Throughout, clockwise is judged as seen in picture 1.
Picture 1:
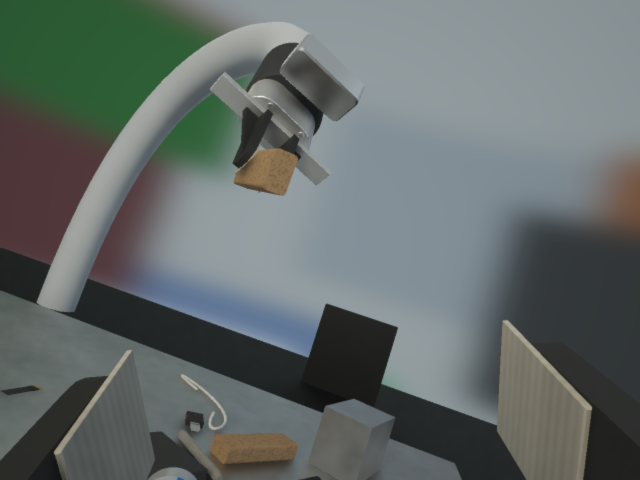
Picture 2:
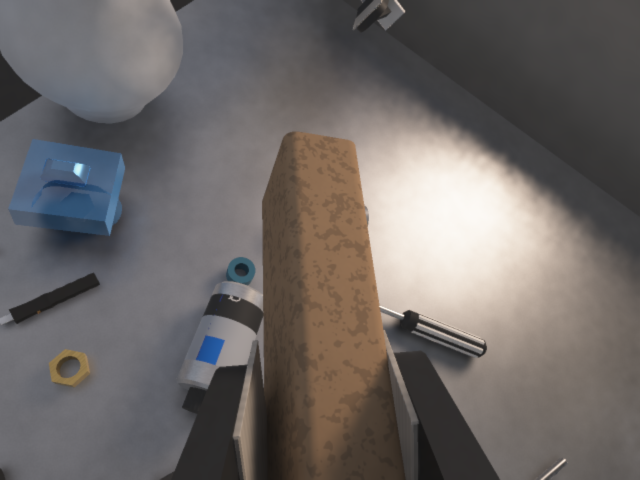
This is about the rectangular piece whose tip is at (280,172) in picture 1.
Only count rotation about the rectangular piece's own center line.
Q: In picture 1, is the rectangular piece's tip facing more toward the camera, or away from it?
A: Toward
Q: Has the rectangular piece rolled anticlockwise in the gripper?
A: Yes
